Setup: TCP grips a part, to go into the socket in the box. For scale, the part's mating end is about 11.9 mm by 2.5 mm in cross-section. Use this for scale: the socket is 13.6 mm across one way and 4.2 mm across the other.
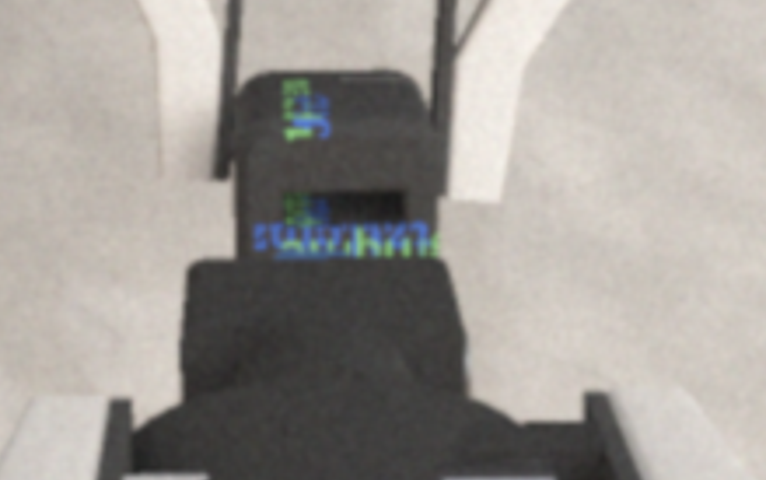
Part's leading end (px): (312, 256)
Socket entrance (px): (343, 211)
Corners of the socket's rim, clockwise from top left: (282, 194), (404, 192), (403, 227), (283, 229)
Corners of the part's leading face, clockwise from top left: (282, 251), (342, 250), (342, 262), (283, 263)
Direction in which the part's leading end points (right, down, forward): [-0.01, -0.22, 0.98]
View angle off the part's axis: 22.7 deg
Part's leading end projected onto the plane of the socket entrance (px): (306, 174)
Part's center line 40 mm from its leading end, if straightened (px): (327, 456)
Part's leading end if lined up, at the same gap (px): (354, 297)

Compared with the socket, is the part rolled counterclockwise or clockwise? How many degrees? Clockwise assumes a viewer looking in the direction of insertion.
0.0 deg

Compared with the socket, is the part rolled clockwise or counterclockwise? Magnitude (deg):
0.0 deg

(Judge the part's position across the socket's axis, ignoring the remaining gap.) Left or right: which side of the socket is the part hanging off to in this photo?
left

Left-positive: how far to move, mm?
-4 mm

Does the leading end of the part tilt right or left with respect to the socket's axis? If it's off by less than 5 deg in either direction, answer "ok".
ok

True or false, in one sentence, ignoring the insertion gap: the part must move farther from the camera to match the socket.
True, it must move farther from the camera.

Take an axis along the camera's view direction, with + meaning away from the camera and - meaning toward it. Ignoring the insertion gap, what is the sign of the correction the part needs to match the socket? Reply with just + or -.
+
